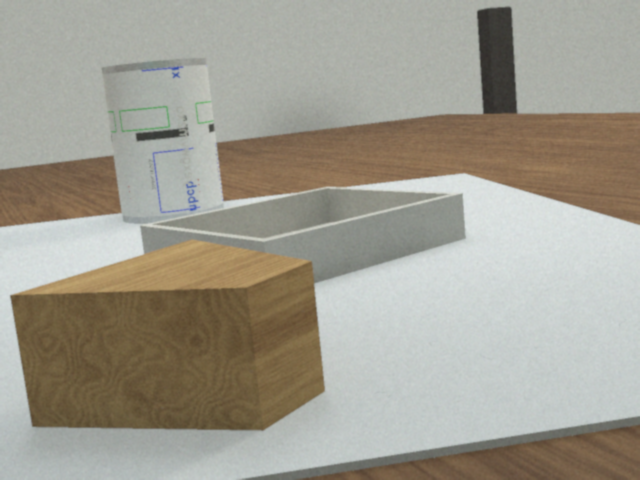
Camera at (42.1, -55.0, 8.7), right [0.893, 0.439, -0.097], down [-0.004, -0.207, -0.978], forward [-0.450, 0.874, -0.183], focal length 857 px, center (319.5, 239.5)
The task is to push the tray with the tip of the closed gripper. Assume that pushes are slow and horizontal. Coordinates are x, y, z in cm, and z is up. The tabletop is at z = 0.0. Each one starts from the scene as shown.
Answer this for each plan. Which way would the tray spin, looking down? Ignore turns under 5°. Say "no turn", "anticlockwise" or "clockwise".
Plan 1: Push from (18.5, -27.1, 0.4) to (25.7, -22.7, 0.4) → anticlockwise
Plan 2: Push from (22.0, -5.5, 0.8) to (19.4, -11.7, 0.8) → anticlockwise
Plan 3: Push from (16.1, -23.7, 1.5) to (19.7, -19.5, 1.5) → no turn
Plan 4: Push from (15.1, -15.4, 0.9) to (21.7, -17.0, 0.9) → no turn
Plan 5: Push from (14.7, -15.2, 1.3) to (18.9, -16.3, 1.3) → no turn
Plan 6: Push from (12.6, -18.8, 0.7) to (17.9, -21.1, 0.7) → anticlockwise
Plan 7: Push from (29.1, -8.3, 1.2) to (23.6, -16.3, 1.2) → clockwise
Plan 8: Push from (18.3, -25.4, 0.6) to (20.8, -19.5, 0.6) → no turn
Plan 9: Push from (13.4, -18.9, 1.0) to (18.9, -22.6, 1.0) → anticlockwise
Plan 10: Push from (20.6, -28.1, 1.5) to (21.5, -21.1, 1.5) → no turn
